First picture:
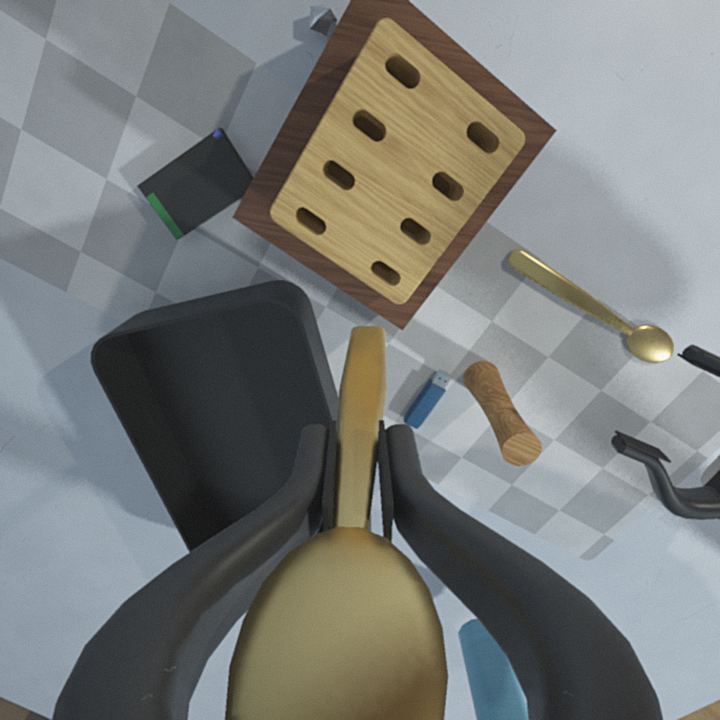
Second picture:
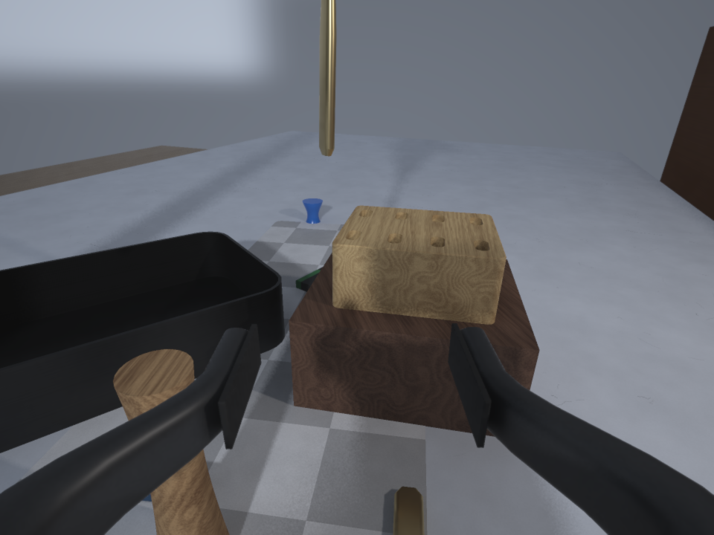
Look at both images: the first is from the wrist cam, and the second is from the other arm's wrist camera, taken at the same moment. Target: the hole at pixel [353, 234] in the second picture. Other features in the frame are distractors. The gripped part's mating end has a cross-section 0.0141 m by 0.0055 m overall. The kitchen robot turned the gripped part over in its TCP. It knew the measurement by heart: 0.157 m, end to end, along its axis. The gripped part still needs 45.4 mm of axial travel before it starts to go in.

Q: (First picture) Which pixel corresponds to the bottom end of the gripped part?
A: [368, 329]
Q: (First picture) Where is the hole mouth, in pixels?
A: [385, 273]
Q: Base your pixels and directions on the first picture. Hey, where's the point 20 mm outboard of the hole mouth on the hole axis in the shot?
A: [387, 283]
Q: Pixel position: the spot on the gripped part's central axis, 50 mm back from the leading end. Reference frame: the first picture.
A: [364, 378]
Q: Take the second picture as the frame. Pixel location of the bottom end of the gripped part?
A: [326, 155]
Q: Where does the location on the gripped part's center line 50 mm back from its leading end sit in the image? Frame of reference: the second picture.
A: [327, 54]
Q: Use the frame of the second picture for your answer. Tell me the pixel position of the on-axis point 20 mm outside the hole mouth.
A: [354, 202]
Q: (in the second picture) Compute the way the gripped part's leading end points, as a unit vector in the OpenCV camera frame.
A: [-0.04, 0.93, 0.37]
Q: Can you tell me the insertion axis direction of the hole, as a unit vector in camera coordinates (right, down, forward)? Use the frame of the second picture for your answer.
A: [-0.02, 0.91, 0.42]
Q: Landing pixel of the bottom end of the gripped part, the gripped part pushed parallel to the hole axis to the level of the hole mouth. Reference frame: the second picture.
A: [327, 232]
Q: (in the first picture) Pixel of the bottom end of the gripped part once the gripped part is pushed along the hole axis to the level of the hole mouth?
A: [367, 299]
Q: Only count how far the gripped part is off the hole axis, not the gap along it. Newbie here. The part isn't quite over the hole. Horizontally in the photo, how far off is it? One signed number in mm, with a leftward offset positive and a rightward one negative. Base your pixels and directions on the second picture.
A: +15.6 mm
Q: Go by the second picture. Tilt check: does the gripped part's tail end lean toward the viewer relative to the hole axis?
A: No
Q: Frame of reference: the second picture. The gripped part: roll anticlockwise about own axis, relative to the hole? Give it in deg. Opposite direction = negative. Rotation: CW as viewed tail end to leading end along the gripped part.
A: +34
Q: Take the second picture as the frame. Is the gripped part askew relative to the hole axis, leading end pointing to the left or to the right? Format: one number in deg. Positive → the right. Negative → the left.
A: -1
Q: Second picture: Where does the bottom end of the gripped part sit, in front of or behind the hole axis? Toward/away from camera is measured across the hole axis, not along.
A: Behind
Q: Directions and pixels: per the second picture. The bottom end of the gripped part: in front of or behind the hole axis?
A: Behind
